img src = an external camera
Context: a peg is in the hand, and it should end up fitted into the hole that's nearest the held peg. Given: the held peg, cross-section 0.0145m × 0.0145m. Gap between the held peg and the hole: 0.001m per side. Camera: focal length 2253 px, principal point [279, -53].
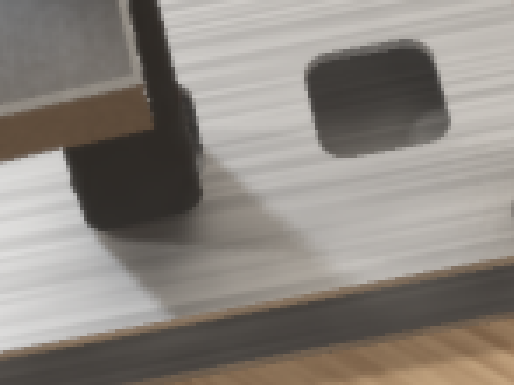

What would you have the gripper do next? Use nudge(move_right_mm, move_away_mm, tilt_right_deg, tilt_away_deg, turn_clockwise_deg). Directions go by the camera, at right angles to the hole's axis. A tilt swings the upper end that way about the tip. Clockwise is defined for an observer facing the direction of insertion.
nudge(0.4, 6.1, 2, 1, 2)
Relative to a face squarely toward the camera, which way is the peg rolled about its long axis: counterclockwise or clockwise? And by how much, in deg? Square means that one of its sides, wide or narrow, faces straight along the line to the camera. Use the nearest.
clockwise, 3°
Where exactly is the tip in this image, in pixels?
[136, 171]
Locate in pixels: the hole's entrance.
[133, 141]
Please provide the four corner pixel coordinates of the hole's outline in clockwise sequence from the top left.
[59, 101], [189, 77], [209, 183], [73, 208]
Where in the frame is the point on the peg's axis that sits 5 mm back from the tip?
[130, 148]
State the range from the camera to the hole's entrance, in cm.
27.9 cm
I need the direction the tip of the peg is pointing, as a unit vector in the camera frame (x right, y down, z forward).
[0.10, 0.63, 0.77]
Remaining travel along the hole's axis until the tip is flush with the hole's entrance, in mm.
2.2 mm
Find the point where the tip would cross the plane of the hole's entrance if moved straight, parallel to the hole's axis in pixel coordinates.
[138, 181]
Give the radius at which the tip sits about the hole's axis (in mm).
6.1 mm
